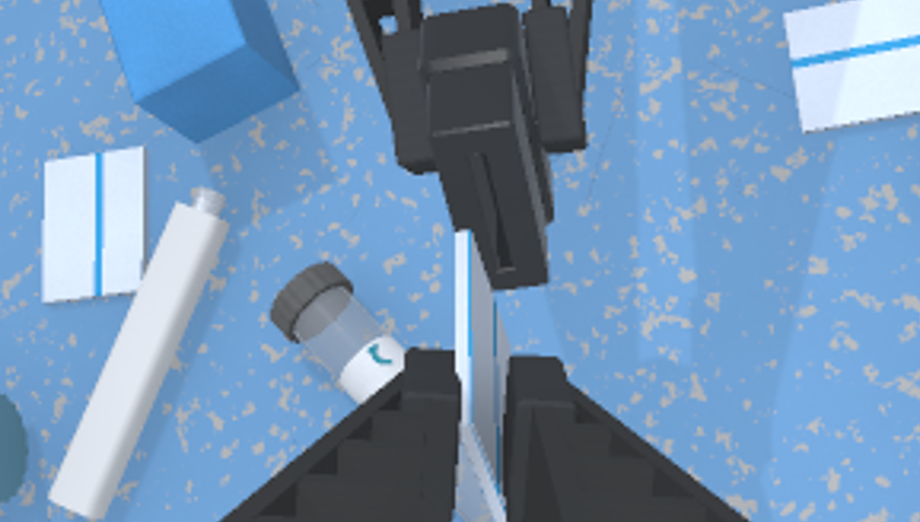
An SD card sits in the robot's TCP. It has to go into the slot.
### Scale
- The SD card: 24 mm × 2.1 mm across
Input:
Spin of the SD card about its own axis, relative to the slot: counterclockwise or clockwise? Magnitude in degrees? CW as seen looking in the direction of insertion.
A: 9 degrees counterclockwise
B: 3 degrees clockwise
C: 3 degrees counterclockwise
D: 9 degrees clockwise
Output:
C
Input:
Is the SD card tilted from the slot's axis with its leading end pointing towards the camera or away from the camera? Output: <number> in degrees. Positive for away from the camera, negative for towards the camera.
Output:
0
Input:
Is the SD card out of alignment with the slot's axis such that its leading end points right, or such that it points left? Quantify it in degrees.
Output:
0 degrees
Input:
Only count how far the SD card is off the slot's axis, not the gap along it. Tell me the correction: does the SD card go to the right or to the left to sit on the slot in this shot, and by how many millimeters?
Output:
To the right, 1.3 millimeters
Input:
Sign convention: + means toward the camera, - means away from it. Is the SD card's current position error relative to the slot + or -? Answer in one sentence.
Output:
The error is +.
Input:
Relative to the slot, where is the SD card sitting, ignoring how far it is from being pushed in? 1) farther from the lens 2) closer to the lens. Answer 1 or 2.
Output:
2
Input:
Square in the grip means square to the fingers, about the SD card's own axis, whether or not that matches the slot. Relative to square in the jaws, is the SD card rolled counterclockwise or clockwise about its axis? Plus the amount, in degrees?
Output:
18 degrees counterclockwise
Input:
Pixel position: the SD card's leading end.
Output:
[484, 290]
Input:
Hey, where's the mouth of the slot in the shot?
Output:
[491, 214]
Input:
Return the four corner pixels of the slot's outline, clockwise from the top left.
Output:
[468, 156], [485, 153], [513, 268], [497, 270]
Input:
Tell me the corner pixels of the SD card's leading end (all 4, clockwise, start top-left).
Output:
[455, 231], [470, 228], [510, 345], [496, 347]
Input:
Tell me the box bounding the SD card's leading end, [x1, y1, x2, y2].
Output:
[455, 228, 510, 347]
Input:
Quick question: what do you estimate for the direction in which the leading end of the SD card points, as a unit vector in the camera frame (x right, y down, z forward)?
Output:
[0.01, -0.72, 0.69]
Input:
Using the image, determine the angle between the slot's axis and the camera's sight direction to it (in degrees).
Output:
44
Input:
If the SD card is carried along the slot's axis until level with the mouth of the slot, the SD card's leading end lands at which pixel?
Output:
[481, 181]
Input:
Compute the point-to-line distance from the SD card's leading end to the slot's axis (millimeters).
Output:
6.9
